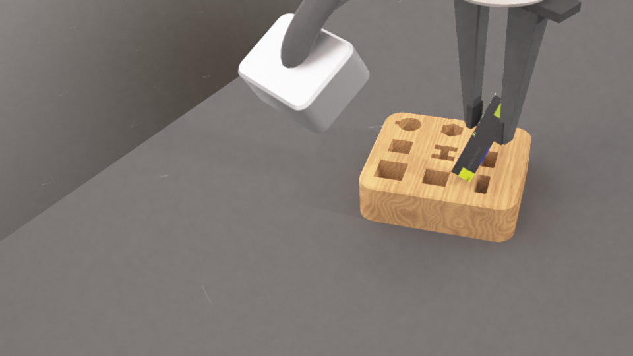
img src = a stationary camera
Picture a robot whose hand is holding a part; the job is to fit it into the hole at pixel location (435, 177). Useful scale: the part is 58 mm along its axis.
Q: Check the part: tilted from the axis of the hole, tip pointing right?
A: No

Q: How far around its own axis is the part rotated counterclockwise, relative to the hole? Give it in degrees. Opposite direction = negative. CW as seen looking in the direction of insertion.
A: -5.2

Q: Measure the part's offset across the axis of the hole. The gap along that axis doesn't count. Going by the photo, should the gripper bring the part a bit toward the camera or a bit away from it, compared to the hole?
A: A bit away from the camera, 2.2 mm.

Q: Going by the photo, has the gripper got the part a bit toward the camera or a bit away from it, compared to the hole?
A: A bit toward the camera, 2.2 mm.

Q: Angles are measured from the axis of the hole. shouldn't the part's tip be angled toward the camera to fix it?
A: no

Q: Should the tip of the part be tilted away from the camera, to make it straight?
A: Yes

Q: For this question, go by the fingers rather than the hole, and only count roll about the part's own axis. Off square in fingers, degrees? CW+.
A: -27.7°

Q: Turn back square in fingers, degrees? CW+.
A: +27.7°

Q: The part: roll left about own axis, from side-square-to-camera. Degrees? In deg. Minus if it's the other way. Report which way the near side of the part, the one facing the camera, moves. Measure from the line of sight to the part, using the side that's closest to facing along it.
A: -0.9

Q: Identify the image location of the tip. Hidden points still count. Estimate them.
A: (462,172)

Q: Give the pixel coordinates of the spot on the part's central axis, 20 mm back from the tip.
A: (477,147)

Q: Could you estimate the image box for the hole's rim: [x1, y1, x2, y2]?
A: [421, 168, 450, 186]

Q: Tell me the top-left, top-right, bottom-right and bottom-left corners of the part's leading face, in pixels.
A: (455,162), (474,173), (469,182), (450,171)

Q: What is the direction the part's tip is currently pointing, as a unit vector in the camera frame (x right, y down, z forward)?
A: [-0.35, 0.77, 0.54]

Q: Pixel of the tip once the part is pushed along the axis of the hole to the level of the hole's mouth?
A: (462,180)
